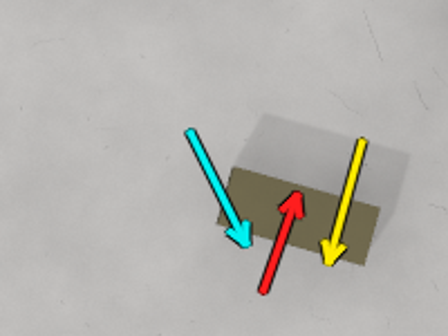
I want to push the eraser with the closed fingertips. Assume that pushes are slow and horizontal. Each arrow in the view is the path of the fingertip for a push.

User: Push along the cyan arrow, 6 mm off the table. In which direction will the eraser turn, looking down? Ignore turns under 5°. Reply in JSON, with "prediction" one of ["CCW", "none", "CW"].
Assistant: {"prediction": "CCW"}
